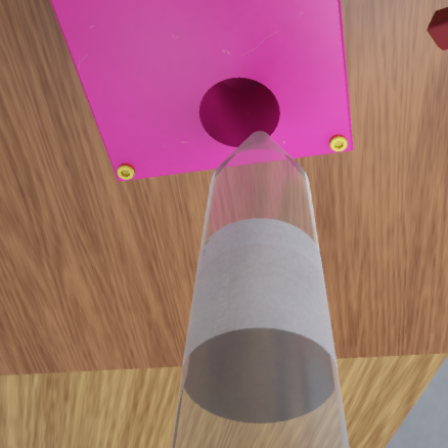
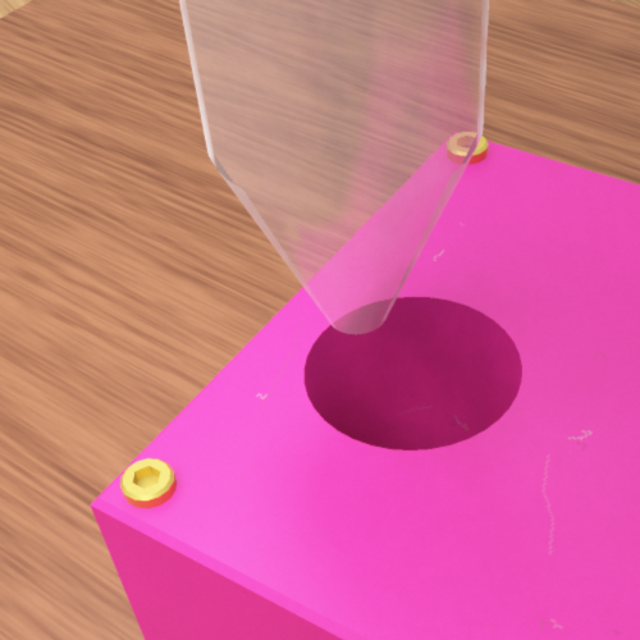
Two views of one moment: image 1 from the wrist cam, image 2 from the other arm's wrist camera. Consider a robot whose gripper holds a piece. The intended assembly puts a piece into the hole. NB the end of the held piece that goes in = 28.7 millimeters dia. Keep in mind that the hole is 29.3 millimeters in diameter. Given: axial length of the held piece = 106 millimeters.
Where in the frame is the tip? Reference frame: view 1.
(259, 140)
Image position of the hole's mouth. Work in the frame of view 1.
(239, 113)
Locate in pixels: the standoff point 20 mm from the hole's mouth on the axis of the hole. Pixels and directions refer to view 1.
(237, 145)
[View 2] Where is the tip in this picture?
(357, 314)
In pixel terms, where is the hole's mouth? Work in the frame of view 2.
(412, 368)
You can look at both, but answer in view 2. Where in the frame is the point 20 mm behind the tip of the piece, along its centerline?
(347, 173)
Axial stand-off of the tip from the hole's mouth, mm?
13.4 mm
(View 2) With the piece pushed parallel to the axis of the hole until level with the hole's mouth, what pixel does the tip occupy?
(362, 391)
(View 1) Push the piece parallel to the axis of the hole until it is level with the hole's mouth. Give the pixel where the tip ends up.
(259, 119)
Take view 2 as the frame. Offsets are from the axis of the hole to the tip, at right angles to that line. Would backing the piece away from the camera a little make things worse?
No
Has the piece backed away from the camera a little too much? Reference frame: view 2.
No
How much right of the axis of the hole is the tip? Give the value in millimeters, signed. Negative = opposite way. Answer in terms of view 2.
-6.7
